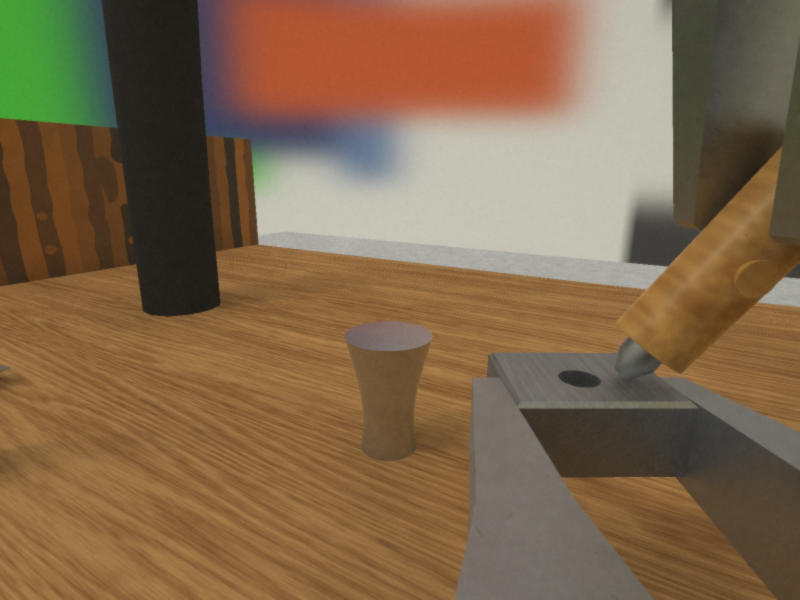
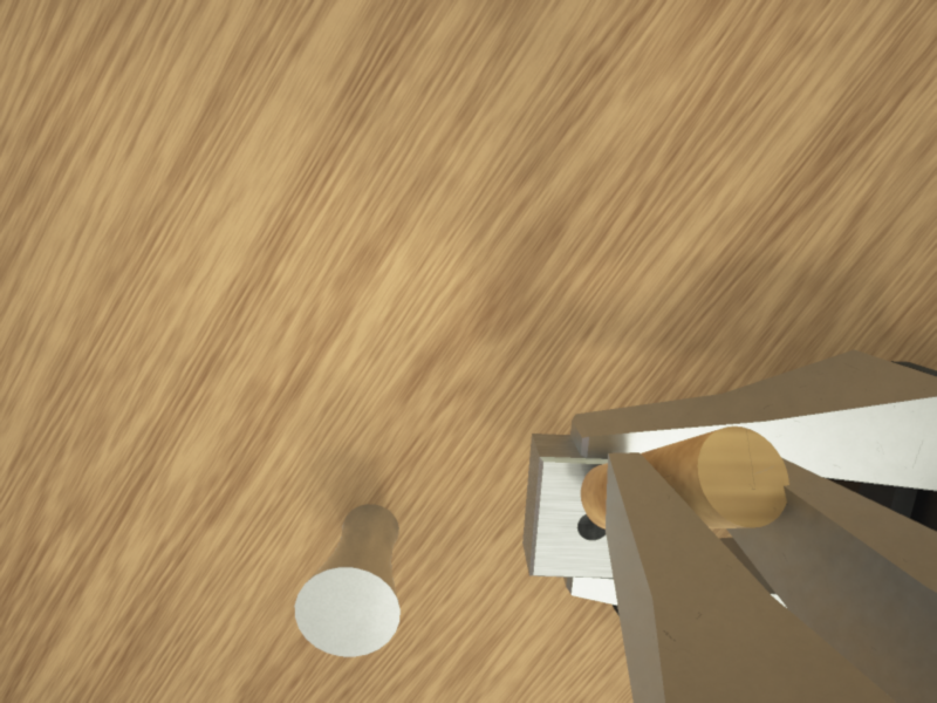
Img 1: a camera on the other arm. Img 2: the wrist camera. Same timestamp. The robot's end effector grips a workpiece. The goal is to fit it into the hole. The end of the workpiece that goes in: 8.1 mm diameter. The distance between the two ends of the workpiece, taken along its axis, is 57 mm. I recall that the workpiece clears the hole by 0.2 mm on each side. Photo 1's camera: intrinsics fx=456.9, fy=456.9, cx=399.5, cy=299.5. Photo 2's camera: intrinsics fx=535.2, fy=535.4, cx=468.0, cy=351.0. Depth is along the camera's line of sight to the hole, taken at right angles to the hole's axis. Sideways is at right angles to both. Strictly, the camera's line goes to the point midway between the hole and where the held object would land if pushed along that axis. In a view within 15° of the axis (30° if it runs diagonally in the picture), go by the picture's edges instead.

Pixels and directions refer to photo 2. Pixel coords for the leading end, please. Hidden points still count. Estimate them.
[598, 498]
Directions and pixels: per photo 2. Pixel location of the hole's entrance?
[593, 526]
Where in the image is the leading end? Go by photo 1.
[621, 373]
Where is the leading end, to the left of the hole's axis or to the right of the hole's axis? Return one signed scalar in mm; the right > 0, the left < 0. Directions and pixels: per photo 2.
4
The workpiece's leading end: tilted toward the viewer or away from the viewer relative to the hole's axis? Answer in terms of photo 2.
Away
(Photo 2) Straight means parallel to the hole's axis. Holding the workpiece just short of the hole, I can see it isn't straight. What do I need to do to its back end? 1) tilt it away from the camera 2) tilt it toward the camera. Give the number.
1
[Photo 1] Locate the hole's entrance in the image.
[579, 378]
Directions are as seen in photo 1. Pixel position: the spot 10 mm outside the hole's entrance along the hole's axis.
[584, 333]
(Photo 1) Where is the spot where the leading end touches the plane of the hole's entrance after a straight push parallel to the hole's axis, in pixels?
[620, 378]
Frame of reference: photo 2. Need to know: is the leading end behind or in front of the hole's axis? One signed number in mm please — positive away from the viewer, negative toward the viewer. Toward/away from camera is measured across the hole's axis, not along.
-8
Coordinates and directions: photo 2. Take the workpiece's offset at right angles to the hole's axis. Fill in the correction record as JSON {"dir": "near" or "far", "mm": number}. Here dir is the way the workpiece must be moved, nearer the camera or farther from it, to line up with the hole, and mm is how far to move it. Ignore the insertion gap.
{"dir": "far", "mm": 8}
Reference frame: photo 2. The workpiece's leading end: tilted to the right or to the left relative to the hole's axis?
Left
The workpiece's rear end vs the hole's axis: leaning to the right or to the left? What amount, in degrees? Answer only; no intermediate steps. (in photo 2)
Right, 22°
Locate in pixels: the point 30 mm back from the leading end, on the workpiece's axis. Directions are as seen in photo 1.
[734, 259]
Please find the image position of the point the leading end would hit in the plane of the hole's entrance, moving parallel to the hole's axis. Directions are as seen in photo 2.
[597, 496]
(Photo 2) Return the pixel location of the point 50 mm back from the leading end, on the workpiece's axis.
[717, 479]
